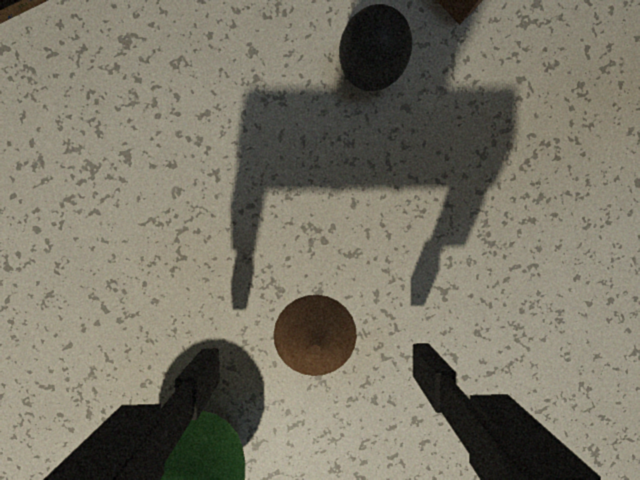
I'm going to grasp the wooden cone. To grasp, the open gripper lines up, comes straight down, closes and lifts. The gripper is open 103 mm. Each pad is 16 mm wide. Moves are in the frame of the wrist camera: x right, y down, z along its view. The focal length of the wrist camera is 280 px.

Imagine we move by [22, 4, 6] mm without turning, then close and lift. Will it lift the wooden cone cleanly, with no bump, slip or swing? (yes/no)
no
